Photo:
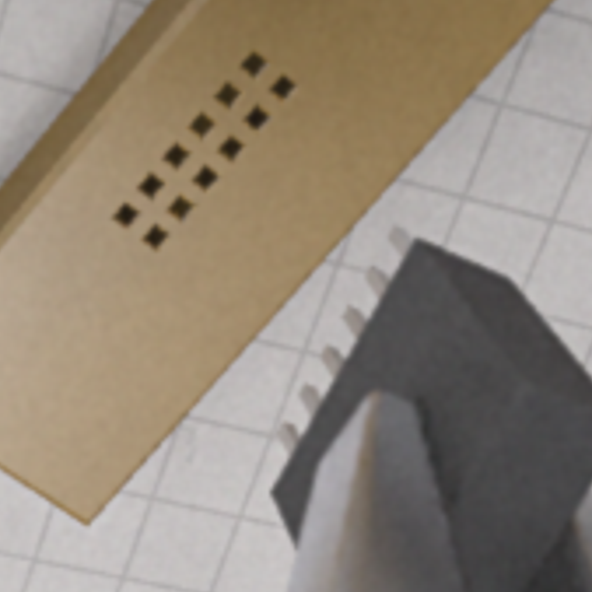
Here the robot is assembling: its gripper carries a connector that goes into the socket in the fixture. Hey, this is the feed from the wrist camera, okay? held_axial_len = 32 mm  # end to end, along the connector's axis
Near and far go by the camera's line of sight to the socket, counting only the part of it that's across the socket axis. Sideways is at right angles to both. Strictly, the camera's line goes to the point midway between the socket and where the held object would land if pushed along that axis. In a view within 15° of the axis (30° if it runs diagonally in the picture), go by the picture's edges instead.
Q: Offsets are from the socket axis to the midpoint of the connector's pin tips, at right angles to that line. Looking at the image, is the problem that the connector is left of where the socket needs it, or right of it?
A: It's right of it.

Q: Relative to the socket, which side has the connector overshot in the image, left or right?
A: Right

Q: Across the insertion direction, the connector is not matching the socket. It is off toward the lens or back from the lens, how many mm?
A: Back from the lens, 6.4 mm.

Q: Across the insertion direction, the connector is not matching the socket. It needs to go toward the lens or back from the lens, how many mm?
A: Toward the lens, 6.4 mm.

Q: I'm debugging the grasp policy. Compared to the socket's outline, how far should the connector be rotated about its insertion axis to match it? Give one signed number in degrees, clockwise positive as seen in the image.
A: 14°

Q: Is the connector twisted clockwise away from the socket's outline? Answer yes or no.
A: No
